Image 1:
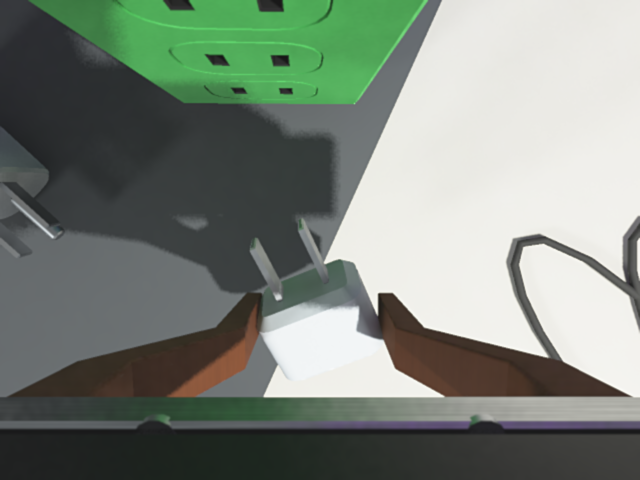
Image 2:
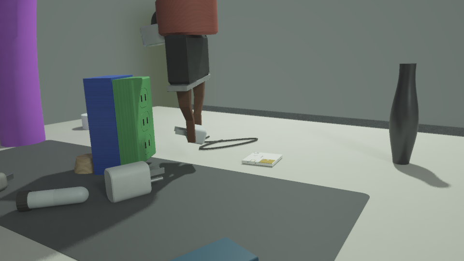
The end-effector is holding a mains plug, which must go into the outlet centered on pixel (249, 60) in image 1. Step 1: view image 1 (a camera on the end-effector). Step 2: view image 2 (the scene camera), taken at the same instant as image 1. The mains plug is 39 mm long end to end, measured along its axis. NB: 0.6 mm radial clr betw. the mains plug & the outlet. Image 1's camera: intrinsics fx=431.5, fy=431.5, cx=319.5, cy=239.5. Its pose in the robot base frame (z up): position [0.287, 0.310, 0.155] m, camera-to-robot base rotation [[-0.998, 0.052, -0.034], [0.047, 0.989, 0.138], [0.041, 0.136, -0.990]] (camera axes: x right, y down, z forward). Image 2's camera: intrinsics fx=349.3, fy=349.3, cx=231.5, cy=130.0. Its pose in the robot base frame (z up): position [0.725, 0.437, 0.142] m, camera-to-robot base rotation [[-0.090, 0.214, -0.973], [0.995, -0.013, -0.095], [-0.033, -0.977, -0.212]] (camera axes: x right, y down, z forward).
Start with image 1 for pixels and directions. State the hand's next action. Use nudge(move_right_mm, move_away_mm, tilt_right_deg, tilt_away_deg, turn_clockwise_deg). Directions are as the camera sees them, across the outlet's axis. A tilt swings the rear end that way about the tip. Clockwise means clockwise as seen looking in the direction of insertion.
nudge(-5.3, -12.0, -25, -15, 2)
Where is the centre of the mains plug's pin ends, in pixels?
[276, 233]
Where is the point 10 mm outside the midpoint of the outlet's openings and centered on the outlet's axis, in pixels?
[250, 111]
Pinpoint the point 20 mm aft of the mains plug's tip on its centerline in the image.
[308, 296]
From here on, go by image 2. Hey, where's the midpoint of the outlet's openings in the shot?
[145, 121]
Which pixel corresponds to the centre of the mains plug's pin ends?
[174, 130]
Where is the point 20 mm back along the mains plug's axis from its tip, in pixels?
[190, 132]
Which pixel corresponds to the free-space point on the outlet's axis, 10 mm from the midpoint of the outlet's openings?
[152, 121]
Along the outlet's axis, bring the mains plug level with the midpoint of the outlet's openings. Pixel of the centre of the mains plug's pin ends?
[147, 130]
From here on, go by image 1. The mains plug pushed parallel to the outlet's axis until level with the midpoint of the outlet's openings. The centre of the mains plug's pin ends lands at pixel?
[274, 75]
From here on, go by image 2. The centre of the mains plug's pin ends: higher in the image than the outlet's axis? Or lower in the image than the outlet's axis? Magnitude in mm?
11 mm lower
